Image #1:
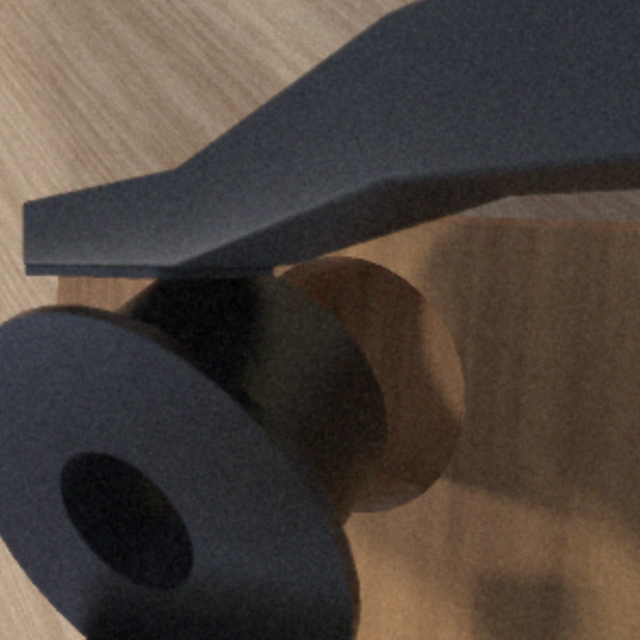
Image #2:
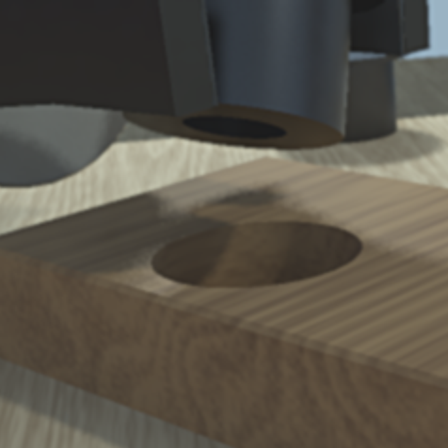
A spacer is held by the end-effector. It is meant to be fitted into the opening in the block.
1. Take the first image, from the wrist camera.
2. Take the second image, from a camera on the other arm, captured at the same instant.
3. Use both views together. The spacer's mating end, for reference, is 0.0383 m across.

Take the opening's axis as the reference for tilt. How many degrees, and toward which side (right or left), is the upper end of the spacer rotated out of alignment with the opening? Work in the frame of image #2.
10° to the right

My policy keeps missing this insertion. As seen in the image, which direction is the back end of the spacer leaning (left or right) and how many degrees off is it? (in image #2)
Right, 10 degrees

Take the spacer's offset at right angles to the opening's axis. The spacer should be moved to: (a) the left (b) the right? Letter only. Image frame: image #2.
b

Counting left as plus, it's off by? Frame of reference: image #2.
1 mm

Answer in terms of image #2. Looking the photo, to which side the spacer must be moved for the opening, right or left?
Right

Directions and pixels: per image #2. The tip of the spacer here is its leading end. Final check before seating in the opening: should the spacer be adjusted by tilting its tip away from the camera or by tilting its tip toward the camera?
It should be adjusted by tilting its tip 23° away from the camera.

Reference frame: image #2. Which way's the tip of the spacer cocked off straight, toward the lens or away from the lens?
Toward

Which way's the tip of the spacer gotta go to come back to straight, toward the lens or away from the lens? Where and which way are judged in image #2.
Away
